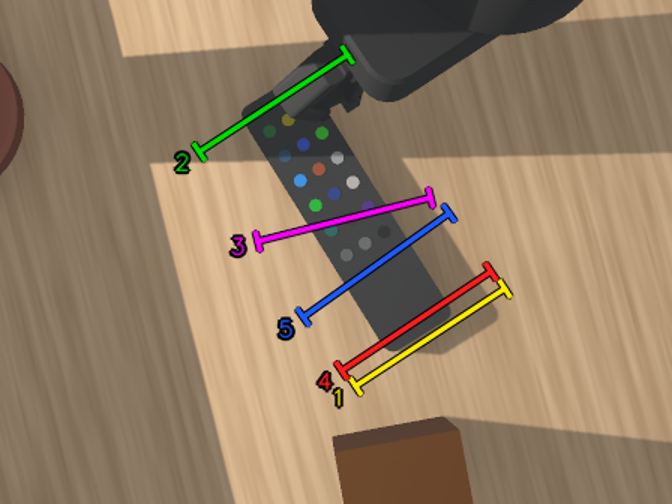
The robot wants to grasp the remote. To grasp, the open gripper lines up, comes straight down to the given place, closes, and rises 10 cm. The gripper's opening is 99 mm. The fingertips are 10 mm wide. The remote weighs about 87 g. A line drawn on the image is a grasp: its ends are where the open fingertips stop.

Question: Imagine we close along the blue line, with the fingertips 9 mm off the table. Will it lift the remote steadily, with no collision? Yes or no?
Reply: Yes
